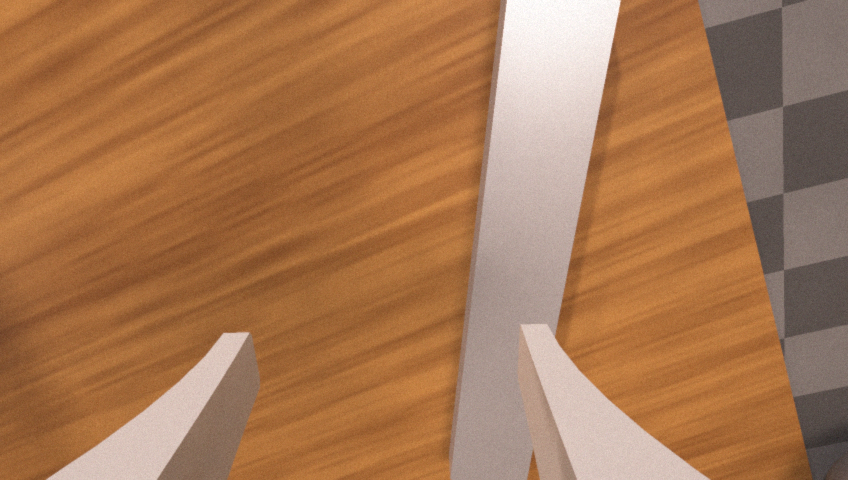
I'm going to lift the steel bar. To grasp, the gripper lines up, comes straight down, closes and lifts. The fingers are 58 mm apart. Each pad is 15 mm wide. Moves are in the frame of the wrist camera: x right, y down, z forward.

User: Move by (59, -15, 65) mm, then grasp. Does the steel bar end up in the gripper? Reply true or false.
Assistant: false

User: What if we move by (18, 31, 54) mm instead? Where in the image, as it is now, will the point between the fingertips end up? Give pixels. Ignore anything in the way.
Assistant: (454, 417)

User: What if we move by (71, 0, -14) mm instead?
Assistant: (747, 368)

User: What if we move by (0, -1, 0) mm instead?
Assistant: (387, 350)

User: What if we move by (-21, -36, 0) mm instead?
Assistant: (291, 191)

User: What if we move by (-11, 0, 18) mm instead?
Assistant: (349, 339)
